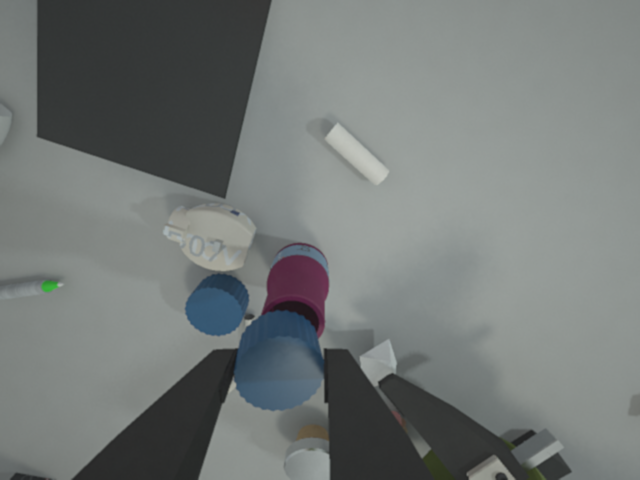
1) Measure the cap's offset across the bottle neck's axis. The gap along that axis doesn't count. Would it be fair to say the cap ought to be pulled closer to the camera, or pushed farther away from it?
pulled

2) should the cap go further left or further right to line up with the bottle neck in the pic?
further right

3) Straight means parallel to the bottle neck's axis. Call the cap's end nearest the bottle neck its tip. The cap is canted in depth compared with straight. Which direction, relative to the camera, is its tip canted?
Away from the camera

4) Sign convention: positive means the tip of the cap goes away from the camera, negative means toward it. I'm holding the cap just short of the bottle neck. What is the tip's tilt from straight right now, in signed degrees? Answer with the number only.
5

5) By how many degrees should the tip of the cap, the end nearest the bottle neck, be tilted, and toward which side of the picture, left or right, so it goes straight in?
8° to the right

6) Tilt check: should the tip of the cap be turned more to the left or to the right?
right

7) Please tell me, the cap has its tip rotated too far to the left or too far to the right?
Too far to the left.
